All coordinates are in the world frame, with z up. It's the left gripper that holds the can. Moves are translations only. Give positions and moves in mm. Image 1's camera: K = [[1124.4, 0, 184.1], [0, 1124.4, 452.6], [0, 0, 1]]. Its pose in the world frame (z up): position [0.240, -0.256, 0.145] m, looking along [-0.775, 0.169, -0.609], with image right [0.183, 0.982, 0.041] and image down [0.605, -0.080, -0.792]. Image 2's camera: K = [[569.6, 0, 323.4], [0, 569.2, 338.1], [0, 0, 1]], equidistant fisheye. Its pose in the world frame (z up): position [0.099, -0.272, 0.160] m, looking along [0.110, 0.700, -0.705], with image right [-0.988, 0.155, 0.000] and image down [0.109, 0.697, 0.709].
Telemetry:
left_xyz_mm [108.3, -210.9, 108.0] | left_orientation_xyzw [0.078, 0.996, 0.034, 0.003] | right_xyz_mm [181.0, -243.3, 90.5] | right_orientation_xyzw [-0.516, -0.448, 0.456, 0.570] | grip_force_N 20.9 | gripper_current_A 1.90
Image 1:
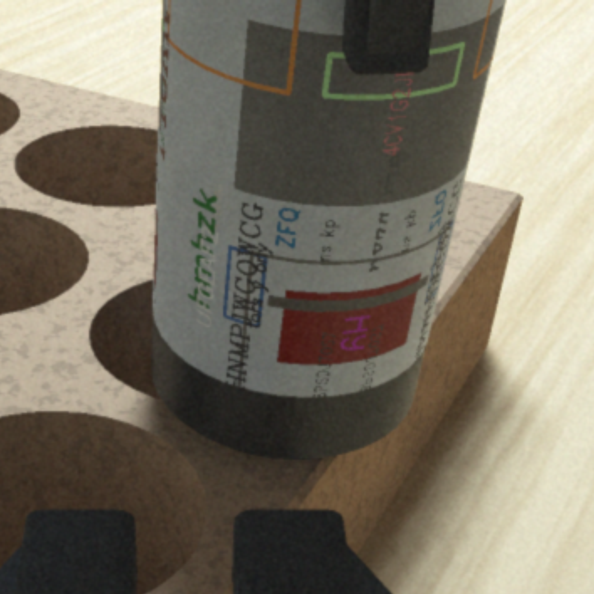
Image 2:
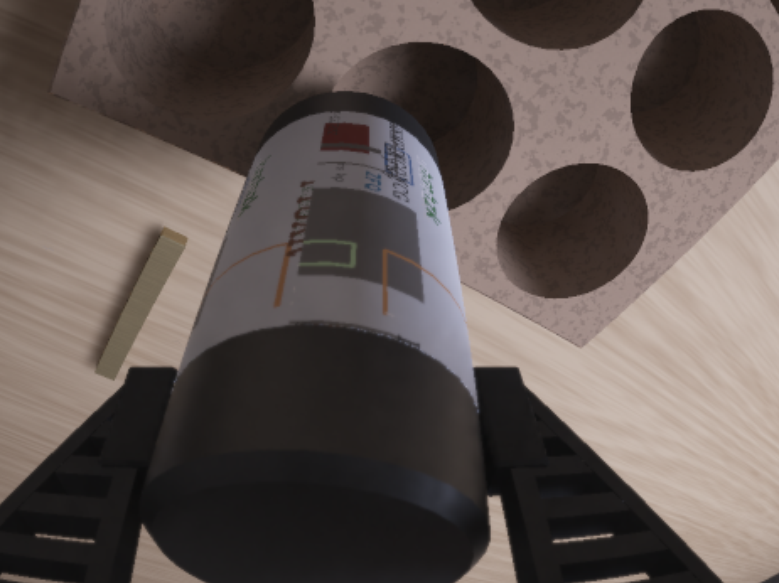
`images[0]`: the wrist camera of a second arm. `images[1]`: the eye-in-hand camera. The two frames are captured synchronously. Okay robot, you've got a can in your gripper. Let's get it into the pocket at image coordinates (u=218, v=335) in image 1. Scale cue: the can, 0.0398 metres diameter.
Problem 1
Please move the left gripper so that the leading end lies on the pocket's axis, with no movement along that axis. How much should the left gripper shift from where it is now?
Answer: [-16.5, -6.3, 0.0]
